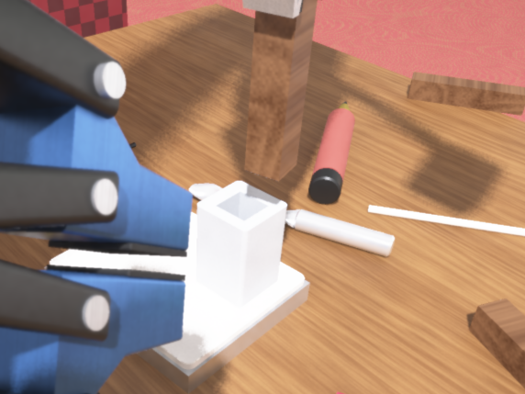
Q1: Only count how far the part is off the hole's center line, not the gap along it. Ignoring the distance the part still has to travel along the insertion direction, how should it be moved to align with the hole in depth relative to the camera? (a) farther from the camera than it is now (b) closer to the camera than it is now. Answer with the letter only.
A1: a
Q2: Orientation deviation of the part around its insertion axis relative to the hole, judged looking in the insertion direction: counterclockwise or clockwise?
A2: counterclockwise
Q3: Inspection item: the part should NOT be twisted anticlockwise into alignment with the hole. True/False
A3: True
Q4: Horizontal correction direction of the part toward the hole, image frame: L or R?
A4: L
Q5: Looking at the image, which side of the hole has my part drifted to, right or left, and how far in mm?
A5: Right, 10.0 mm
